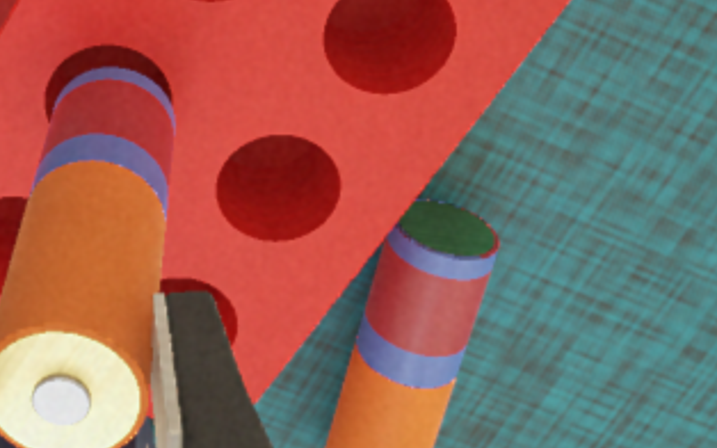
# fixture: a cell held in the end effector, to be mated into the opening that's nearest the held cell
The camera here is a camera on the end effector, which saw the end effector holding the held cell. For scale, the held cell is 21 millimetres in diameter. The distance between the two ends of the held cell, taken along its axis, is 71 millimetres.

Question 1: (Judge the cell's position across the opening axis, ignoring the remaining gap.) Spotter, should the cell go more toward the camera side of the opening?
Yes

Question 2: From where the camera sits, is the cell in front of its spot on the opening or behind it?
behind

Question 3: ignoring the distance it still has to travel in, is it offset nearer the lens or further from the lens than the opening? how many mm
further from the lens, 2.1 mm

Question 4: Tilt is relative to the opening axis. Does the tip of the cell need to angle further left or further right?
Further left

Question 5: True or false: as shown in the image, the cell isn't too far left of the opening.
True
